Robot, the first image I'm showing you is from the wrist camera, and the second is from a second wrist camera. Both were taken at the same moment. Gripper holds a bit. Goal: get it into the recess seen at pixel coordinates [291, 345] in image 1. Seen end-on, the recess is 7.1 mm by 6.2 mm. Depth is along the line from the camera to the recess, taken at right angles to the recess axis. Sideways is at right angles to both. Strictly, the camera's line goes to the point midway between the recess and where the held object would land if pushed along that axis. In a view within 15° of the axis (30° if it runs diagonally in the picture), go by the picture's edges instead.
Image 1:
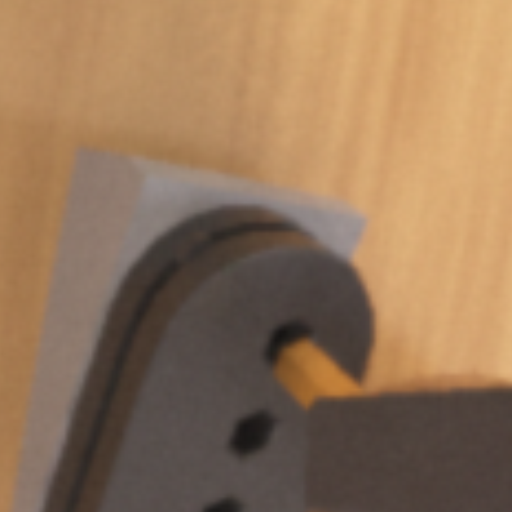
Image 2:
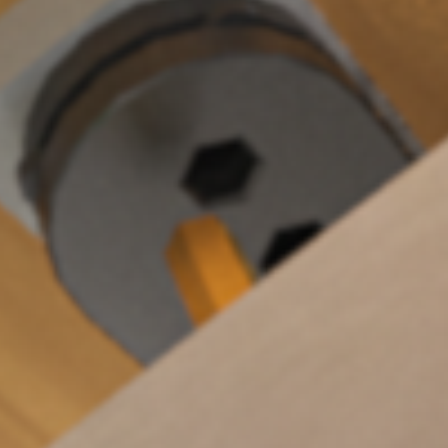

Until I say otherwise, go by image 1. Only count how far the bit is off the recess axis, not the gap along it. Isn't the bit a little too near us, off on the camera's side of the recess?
Yes
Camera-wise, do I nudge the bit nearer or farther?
farther
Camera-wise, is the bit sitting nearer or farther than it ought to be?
nearer
